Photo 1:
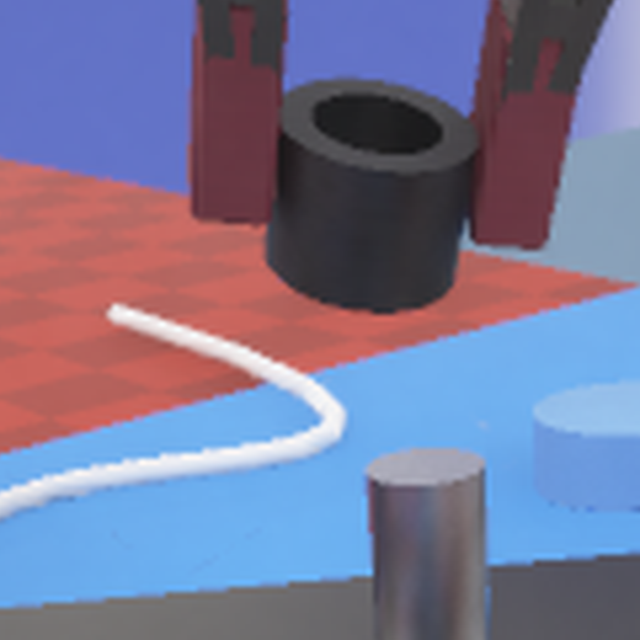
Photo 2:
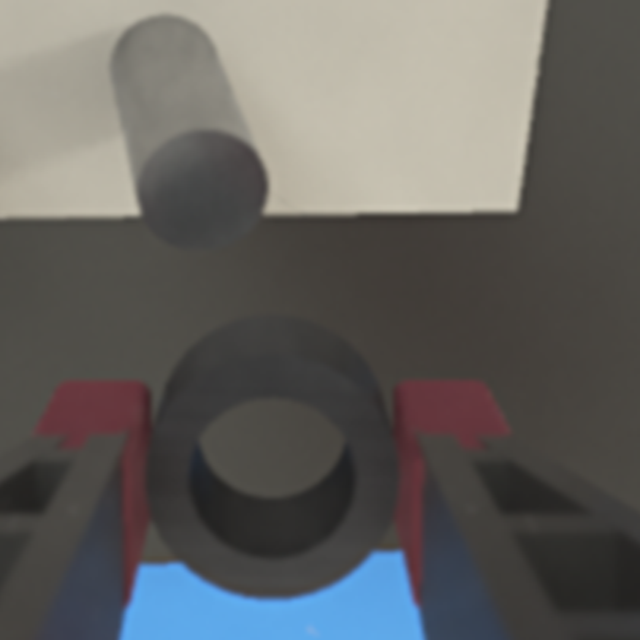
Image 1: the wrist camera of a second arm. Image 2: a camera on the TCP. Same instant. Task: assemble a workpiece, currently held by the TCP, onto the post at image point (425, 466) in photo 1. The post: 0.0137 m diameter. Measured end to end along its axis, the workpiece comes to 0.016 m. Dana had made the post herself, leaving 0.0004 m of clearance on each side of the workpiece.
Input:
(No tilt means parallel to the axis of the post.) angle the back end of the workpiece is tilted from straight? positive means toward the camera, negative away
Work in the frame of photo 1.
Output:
+15°
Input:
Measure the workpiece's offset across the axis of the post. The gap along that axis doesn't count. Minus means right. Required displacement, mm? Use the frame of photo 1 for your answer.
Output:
-6.0 mm
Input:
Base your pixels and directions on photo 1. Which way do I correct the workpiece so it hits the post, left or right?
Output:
right
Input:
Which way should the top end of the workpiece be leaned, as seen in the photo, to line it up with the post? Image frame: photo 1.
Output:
Left
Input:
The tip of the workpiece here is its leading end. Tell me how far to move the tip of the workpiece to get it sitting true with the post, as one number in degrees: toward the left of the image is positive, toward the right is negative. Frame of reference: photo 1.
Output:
-11°
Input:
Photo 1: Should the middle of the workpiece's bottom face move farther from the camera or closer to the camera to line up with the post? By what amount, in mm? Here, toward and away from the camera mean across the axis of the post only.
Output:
Closer, 16.5 mm
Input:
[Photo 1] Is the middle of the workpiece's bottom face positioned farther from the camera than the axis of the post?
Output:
Yes
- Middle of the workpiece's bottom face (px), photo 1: (359, 265)
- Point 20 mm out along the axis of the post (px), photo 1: (415, 277)
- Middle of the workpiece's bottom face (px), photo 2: (272, 425)
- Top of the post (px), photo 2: (203, 191)
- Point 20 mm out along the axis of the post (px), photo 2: (231, 280)
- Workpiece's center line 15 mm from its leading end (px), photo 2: (272, 476)
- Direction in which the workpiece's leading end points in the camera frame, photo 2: [0.00, -0.16, 0.99]
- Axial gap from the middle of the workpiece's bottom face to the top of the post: 18.4 mm
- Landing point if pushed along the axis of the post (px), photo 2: (243, 333)
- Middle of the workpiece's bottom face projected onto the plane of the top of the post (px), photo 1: (371, 427)
